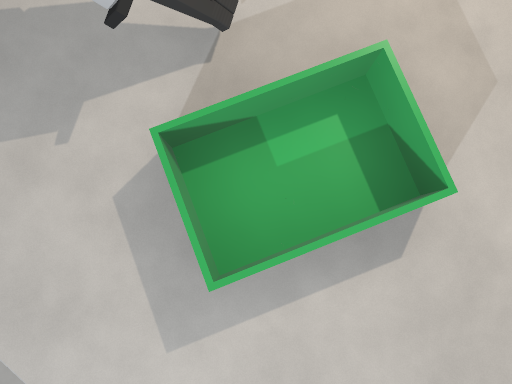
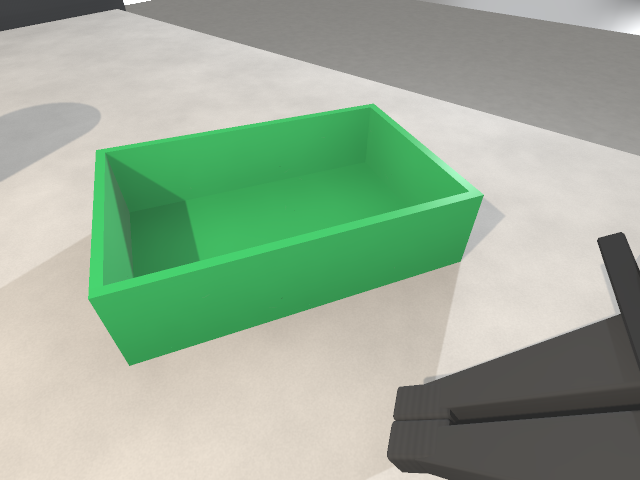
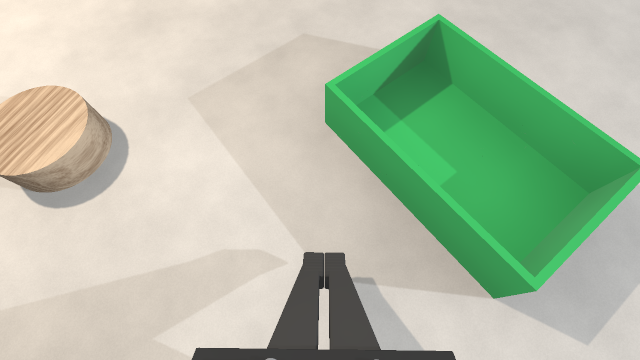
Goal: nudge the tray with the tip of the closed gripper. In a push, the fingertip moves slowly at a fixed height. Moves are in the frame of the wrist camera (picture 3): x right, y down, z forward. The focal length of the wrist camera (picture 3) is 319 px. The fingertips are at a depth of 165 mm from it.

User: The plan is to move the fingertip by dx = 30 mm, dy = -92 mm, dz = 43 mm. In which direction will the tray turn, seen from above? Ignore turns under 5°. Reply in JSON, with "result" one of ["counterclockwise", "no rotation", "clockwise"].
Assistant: {"result": "clockwise"}

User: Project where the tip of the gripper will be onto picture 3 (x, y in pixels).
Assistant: (369, 100)

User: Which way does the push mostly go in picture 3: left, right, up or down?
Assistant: up

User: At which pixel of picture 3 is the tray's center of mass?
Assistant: (459, 146)

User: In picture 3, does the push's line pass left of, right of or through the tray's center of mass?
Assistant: Left of it

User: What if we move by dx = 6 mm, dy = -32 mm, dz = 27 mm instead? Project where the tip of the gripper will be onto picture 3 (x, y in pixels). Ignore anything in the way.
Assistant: (333, 194)

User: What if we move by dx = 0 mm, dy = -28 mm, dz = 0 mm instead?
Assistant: (324, 204)
